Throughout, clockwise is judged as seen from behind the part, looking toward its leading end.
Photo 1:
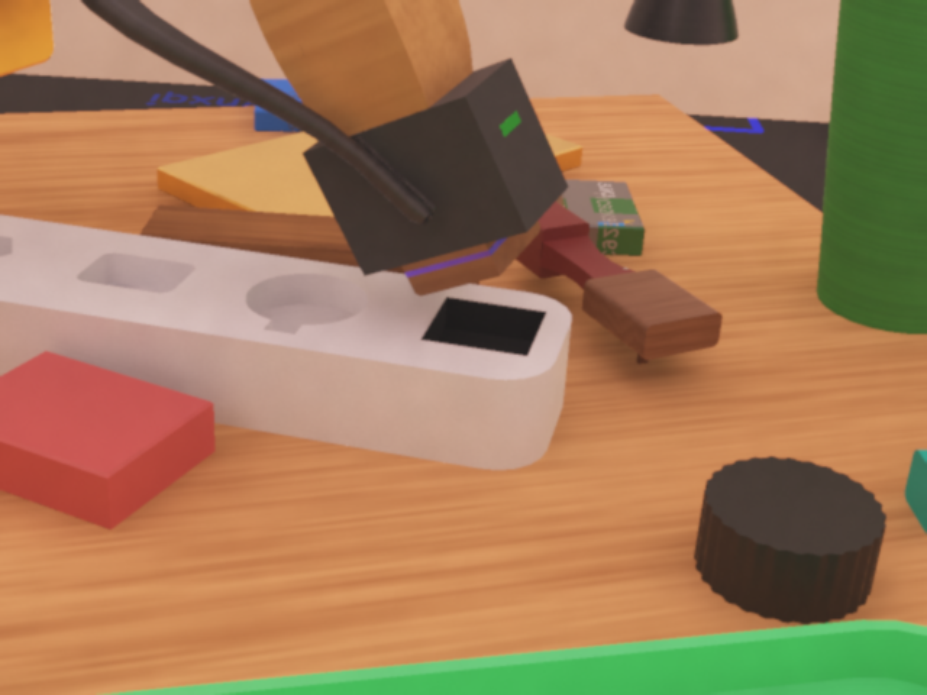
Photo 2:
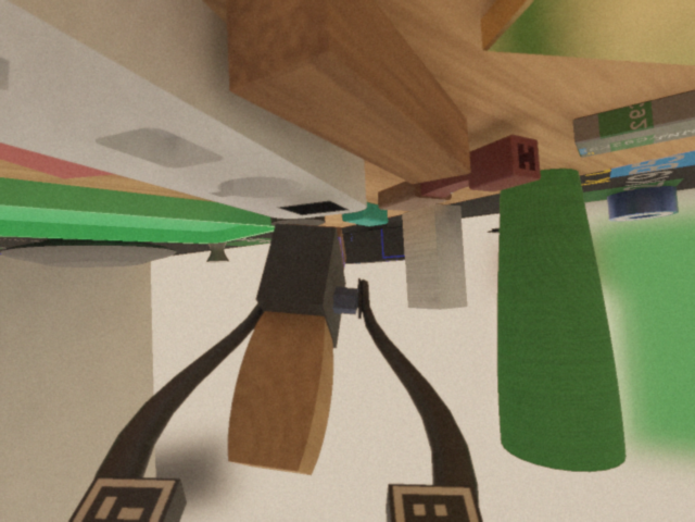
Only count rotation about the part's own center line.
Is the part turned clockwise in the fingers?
no
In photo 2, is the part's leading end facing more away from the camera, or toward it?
away
